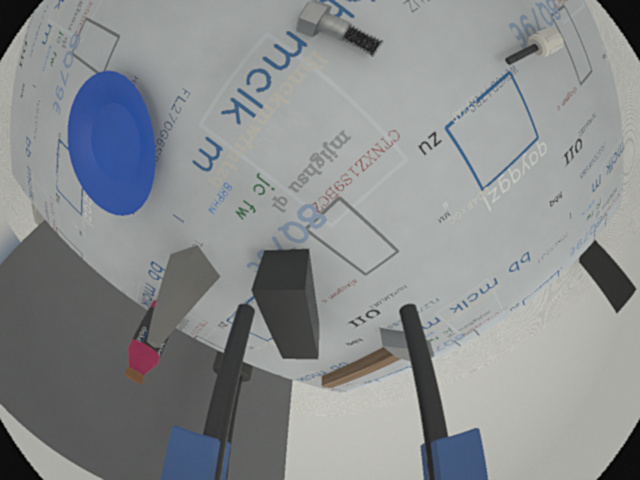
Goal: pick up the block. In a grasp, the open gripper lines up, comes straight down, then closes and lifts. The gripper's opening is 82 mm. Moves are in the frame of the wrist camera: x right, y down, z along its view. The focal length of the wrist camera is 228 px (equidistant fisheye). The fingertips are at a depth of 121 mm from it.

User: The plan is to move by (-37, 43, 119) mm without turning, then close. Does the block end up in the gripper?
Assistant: Yes.

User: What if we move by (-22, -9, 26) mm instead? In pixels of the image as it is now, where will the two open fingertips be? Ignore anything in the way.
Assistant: (235, 284) and (355, 286)

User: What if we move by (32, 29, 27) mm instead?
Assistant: (312, 337) and (423, 332)

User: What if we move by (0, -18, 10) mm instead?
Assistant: (258, 275) and (395, 275)

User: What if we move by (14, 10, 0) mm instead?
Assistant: (280, 326) and (420, 322)

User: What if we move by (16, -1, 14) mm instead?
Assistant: (285, 301) and (414, 299)

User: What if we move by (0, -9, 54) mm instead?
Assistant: (273, 278) and (376, 279)

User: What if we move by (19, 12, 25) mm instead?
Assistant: (293, 316) and (411, 313)

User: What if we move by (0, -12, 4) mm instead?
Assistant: (255, 287) and (398, 287)
